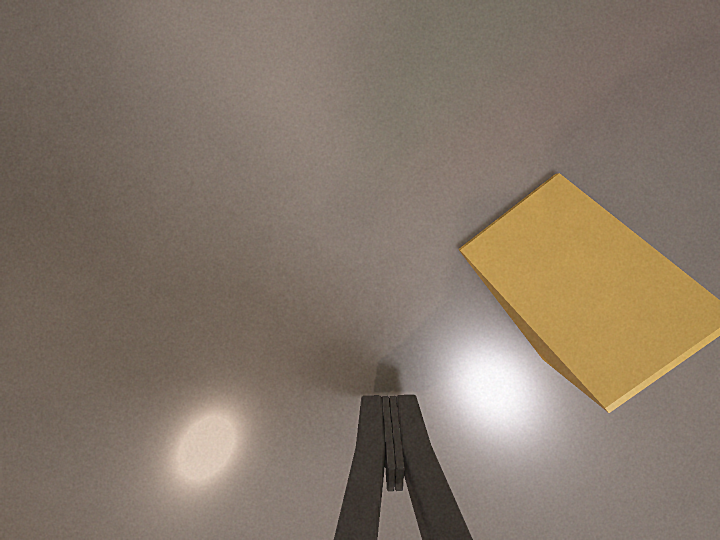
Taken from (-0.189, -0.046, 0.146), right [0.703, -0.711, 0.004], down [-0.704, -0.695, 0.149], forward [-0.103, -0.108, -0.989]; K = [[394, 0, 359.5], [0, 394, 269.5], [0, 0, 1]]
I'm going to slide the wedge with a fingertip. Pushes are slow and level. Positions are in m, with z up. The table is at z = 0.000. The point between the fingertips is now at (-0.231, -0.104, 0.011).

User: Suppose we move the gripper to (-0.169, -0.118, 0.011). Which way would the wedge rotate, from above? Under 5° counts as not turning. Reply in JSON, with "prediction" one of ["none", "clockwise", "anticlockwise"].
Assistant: {"prediction": "none"}

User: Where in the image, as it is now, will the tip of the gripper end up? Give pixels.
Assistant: (540, 314)

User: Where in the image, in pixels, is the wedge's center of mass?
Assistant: (581, 294)

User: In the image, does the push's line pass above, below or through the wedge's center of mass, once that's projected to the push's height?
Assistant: Through it
